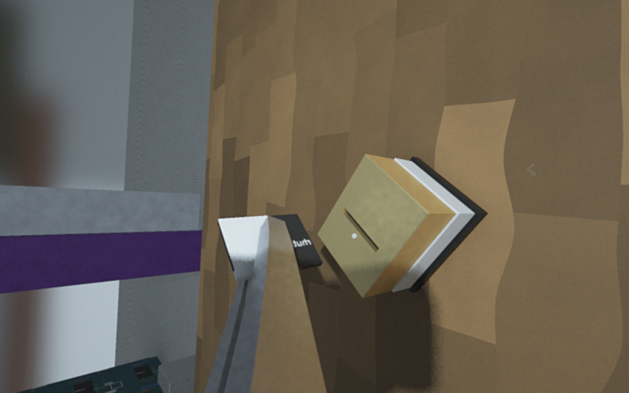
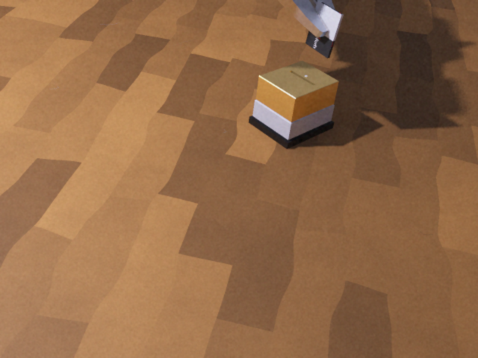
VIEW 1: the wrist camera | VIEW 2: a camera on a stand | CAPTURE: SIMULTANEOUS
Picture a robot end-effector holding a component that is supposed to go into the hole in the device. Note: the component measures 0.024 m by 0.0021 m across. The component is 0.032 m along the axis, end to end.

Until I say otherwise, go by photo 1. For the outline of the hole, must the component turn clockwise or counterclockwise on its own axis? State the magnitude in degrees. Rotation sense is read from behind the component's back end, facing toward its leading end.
5 degrees counterclockwise
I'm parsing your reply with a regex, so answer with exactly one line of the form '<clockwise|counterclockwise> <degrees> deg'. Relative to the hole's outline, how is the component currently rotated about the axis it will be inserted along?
clockwise 5 deg
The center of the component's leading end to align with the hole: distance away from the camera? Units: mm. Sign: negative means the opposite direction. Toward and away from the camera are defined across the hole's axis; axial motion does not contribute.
-7.3
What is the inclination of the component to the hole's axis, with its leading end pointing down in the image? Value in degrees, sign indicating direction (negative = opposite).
-3
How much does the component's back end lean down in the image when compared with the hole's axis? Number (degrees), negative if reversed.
3
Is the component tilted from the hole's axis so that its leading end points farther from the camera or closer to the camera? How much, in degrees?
7 degrees closer
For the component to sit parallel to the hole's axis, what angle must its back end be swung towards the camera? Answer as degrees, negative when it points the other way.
7
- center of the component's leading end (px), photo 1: [308, 238]
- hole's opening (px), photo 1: [359, 228]
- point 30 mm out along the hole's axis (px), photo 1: [301, 231]
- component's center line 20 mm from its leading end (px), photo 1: [260, 244]
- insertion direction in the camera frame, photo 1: [0.76, 0.04, 0.65]
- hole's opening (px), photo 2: [302, 77]
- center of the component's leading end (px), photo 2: [317, 50]
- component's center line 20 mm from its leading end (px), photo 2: [325, 24]
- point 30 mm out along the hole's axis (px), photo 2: [309, 39]
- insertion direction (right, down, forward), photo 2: [-0.09, 0.78, 0.62]
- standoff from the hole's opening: 21.0 mm
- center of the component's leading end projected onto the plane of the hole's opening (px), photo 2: [312, 77]
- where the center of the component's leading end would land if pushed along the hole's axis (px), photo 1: [346, 236]
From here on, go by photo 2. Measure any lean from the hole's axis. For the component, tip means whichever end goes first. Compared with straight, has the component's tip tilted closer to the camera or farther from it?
Closer to the camera.
